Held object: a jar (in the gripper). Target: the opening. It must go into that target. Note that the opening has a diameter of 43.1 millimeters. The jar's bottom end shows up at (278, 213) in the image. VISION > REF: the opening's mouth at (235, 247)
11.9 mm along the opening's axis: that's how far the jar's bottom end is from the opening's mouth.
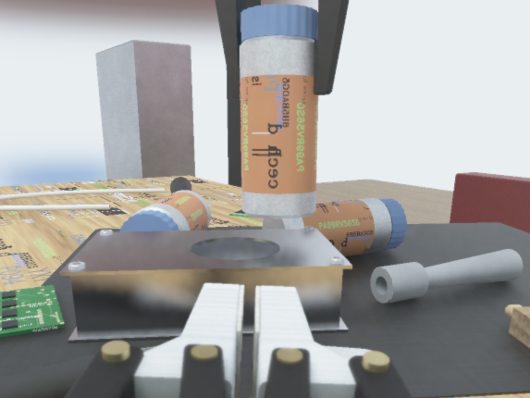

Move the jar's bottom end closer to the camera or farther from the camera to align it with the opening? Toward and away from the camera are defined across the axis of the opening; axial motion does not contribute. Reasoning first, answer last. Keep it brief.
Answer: Leading end at (278, 213), opening at (235, 247)
Gap along the axis ≈ 11.9 mm
Pushed straight in, it lands at (278, 236)
Its miss has a component of 11.2 px farther from the camera
Scale that way ≈ 0.48 px/mm
Offset = 11.2 / 0.48 = 23.3 mm
So: Closer

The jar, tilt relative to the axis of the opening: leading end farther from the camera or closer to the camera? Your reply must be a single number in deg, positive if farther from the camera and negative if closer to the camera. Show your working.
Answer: If it were straight, the jar would be seen about 79° from end-on
It's seen about 81° from end-on
Its tail end leans 81 - 79 = 2° farther from the camera, so its leading end points closer to the camera
So: -2

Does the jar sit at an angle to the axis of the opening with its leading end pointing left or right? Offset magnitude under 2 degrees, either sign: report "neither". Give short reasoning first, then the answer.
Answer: Leading end at (278, 213)
50 mm back along its center line: (279, 110)
If it were straight, that would be at (280, 110)
The difference has a component of 1.2 px left
At about 2.07 px/mm, that's 1.2 / 2.07 = 0.6 mm
Its tail end leans asin(0.6 / 50) = 1° that way, so its leading end points right
So: neither

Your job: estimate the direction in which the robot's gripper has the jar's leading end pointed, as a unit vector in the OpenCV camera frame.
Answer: [0.00, 0.96, 0.28]

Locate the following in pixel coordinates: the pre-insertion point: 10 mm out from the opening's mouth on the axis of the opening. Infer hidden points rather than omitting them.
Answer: (235, 226)
